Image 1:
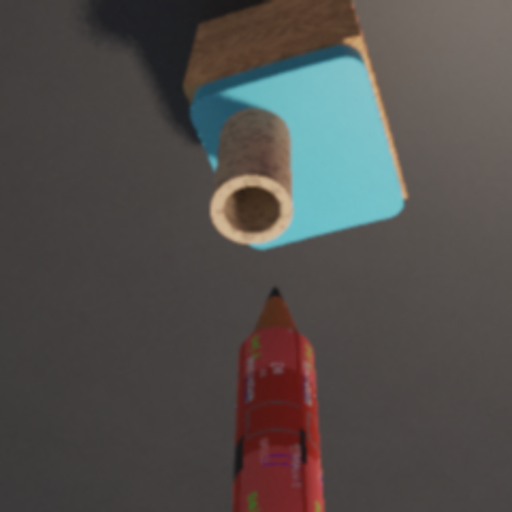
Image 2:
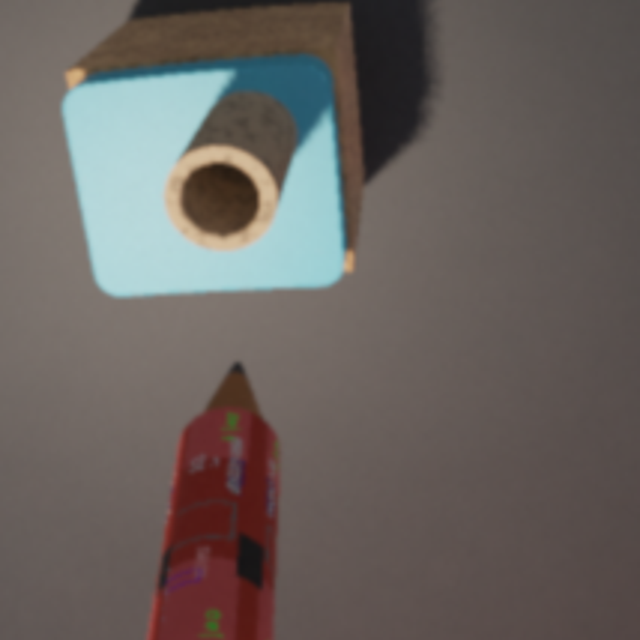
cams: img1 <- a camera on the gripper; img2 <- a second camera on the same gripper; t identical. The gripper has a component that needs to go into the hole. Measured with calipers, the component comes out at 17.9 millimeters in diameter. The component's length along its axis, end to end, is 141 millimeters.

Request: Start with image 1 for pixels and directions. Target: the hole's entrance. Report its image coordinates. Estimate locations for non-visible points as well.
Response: (251, 210)

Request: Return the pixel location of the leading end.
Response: (275, 289)

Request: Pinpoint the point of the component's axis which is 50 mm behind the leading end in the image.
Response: (276, 408)

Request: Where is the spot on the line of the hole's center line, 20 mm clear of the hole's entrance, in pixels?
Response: (250, 242)

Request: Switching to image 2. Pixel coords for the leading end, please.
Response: (237, 364)

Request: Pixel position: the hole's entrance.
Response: (220, 199)

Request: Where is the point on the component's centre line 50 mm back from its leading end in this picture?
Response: (223, 514)

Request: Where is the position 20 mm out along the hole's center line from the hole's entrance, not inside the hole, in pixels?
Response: (207, 228)

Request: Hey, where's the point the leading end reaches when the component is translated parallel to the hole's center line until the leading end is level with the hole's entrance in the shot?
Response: (274, 243)

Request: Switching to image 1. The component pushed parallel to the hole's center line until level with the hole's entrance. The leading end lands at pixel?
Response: (275, 172)

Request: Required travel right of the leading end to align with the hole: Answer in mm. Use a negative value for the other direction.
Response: -8

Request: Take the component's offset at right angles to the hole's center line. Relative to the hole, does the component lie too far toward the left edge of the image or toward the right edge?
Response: It lies too far toward the right edge.

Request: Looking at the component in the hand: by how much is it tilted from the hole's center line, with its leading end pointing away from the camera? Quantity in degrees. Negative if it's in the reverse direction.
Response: 5

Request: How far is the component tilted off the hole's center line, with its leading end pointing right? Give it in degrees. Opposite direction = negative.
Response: 0

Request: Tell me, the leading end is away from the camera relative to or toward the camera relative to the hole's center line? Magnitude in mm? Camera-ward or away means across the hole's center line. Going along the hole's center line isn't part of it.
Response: Toward, 16 mm

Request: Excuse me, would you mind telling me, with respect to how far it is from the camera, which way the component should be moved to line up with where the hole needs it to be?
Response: Farther from the camera
